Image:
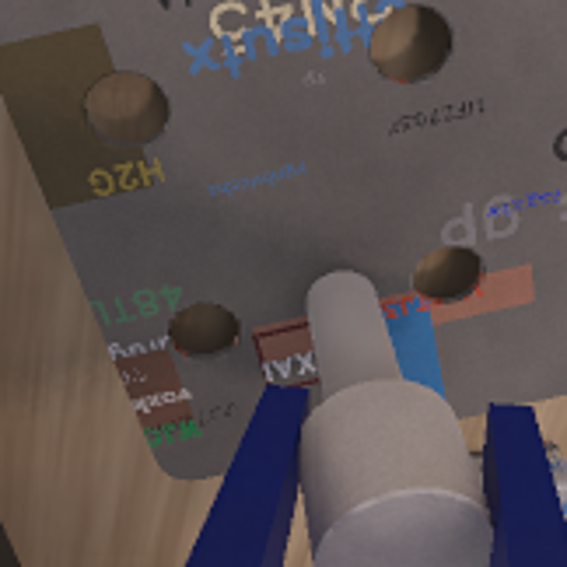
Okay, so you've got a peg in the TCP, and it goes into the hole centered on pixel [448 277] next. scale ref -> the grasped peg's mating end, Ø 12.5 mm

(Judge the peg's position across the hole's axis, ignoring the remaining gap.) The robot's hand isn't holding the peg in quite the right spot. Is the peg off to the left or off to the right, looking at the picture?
It's off to the left.
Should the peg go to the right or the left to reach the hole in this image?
The right
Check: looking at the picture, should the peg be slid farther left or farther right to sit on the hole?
Farther right
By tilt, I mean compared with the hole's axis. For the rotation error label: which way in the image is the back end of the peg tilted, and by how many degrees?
Right, 2°
